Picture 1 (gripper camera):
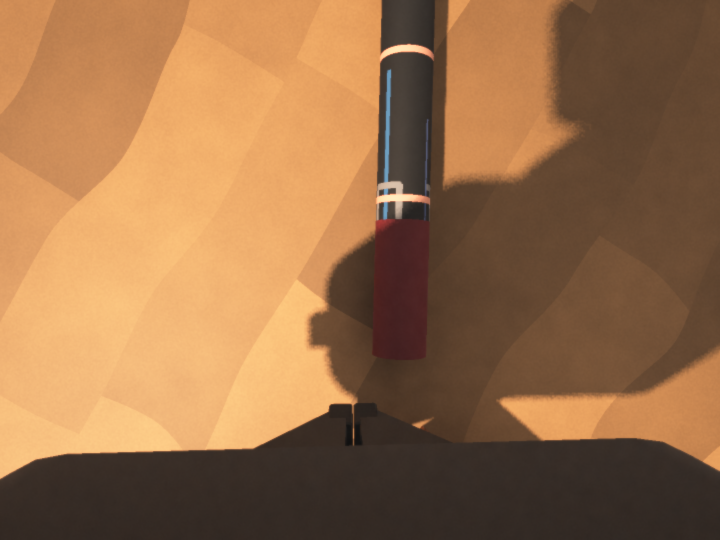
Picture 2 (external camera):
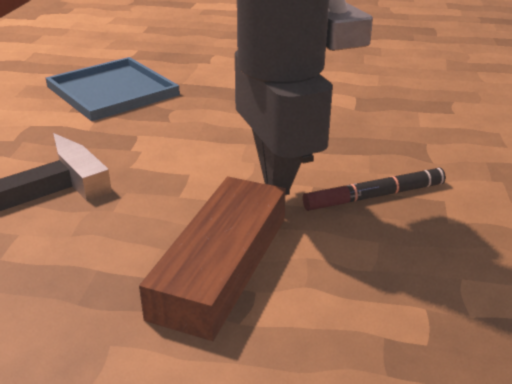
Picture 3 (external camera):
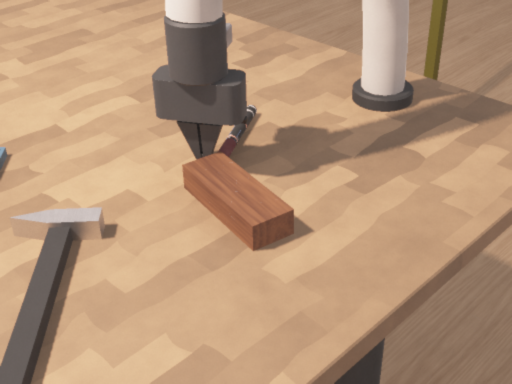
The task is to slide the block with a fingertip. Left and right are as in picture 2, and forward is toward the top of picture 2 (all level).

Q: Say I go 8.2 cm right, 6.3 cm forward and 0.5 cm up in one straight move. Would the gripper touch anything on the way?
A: No
